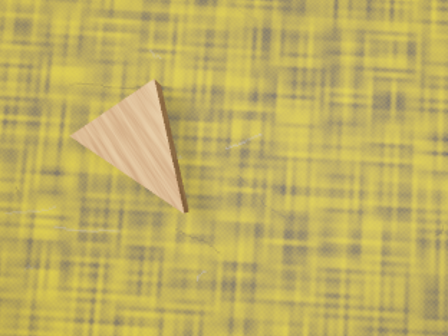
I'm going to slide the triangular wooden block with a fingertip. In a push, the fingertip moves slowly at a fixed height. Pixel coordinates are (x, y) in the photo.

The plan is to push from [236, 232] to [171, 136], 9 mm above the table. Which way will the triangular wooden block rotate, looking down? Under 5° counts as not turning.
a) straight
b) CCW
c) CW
a
